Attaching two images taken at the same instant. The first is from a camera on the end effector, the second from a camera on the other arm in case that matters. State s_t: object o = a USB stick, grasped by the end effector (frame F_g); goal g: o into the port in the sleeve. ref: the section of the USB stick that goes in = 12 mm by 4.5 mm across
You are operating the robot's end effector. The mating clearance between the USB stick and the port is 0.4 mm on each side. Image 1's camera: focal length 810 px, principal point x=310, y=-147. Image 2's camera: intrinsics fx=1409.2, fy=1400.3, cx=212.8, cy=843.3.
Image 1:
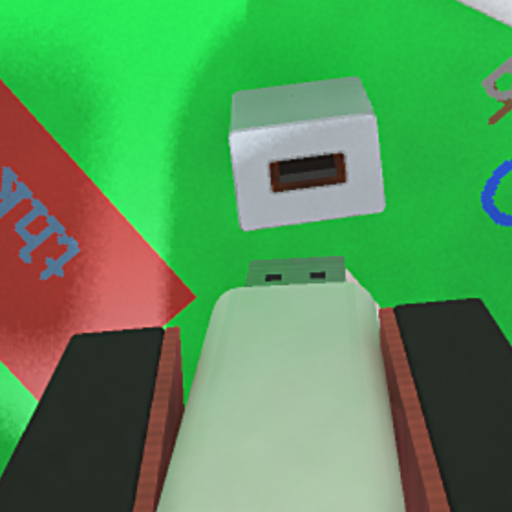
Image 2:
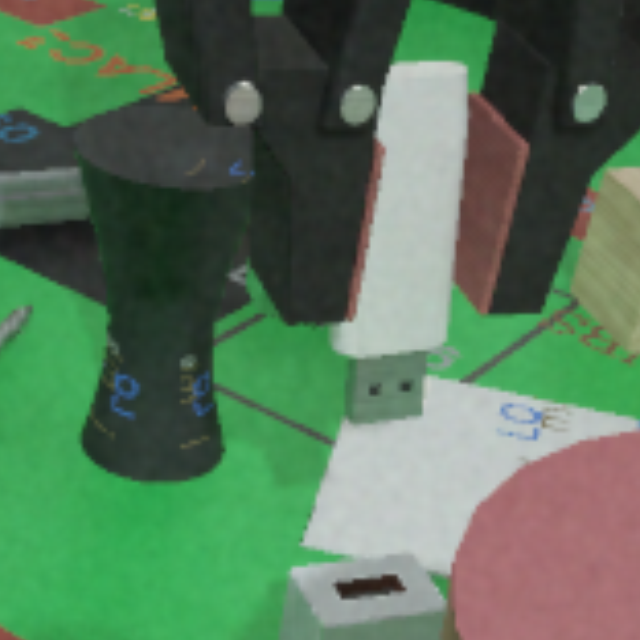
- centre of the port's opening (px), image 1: x=308, y=172
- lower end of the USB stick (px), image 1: x=297, y=275
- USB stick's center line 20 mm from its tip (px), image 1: x=292, y=360
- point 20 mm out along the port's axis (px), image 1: x=317, y=232
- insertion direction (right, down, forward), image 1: [-0.07, -0.04, 1.00]
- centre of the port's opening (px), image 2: x=369, y=587
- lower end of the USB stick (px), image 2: x=382, y=416
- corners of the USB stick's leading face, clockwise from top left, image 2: x=343, y=415, x=412, y=405, x=422, y=417, x=352, y=426
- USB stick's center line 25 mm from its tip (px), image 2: x=394, y=259
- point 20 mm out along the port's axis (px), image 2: x=390, y=492
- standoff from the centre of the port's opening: 33.7 mm
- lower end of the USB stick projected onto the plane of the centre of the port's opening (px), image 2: x=348, y=582
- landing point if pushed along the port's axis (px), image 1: x=287, y=163

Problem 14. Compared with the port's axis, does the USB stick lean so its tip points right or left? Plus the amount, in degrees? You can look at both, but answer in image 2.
right, 7.2°

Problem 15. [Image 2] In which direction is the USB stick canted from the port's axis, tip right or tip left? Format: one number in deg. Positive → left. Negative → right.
-7.2

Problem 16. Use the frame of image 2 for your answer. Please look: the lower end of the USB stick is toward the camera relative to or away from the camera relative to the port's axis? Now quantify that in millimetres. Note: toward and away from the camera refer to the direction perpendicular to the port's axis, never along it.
away, 0.1 mm

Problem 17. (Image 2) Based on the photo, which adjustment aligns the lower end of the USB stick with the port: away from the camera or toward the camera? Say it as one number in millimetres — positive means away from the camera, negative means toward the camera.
-0.1

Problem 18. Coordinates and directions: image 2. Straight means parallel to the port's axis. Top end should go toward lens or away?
toward

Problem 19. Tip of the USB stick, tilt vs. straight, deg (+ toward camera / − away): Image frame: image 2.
4.8°

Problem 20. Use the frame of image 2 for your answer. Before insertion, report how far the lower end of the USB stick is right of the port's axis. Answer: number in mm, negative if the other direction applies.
-3.9

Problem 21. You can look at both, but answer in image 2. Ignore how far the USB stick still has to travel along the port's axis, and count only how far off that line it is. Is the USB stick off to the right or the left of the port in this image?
The left

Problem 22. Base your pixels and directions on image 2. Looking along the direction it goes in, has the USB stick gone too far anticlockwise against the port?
No

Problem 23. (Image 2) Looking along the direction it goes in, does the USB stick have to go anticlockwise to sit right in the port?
Yes
